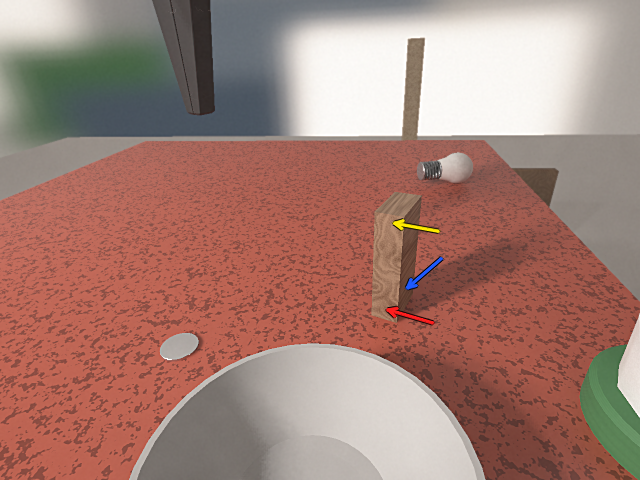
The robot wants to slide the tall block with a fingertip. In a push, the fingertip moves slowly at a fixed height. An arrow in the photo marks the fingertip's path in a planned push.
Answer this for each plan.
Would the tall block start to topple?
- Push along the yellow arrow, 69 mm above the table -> Yes
